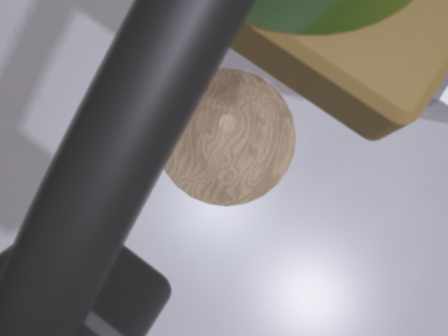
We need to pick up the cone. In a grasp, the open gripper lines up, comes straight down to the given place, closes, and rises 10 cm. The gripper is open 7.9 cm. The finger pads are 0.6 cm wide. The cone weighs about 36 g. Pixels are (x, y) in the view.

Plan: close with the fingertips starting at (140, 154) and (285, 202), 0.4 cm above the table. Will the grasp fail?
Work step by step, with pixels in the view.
Way in: clear.
The fingers overlap it by 1.4 cm from their tips.
They meet a corner or a slope.
That's too steep for friction to hold.
Answer: Yes
